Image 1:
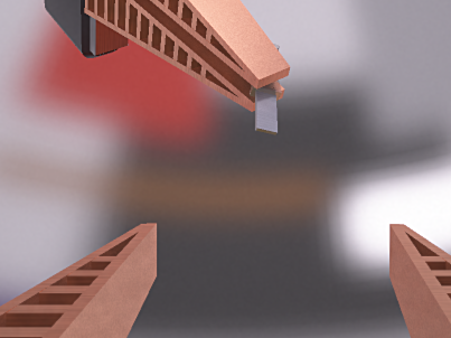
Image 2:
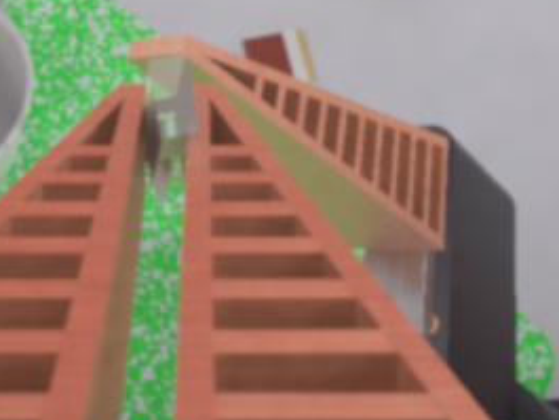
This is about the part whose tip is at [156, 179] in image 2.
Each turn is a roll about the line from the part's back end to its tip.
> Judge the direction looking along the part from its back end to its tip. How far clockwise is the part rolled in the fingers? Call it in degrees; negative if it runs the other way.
-11
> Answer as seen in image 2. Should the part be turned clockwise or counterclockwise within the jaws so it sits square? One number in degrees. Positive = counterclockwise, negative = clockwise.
-11
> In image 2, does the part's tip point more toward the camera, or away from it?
away
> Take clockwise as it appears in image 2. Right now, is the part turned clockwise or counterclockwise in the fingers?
counterclockwise
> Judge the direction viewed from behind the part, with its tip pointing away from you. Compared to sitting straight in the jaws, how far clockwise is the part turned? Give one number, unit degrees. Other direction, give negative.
-11
